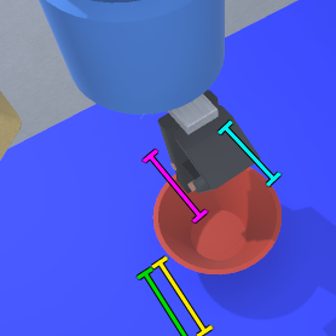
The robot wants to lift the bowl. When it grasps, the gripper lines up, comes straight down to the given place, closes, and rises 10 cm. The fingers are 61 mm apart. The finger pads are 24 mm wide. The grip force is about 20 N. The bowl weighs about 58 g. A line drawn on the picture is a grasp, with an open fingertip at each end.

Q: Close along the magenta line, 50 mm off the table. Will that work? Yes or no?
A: No
